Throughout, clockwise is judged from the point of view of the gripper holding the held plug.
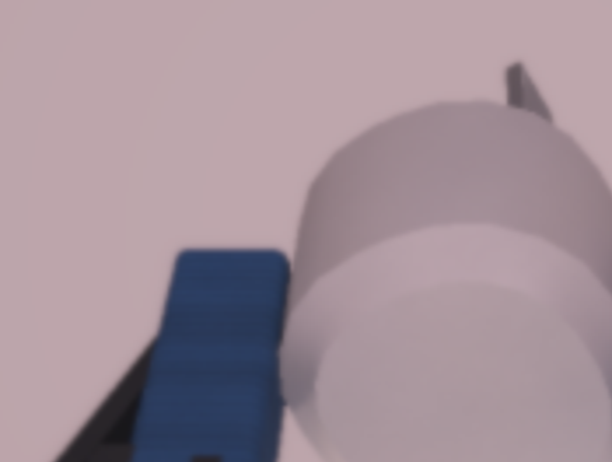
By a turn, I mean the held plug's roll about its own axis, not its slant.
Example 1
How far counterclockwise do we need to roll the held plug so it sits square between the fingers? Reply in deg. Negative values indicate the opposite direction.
-28
